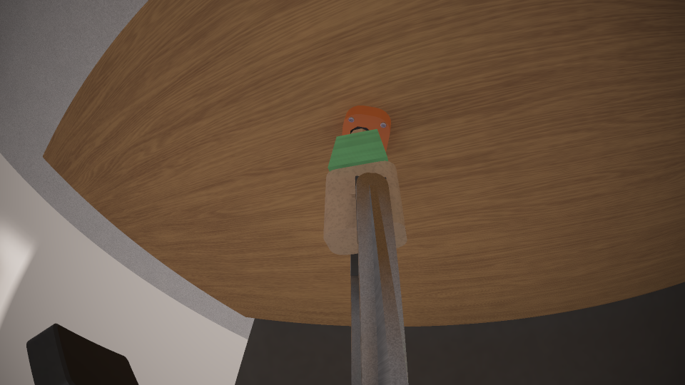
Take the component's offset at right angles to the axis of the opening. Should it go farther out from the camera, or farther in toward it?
Farther out from the camera, 14.6 mm.
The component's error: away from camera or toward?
Toward the camera.
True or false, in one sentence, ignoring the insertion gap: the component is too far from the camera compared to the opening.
False, it is not too far from the camera.
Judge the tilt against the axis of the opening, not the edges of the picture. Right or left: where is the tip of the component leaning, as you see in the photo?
left
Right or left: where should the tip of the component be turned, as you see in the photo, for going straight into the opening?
right
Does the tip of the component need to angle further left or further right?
Further right
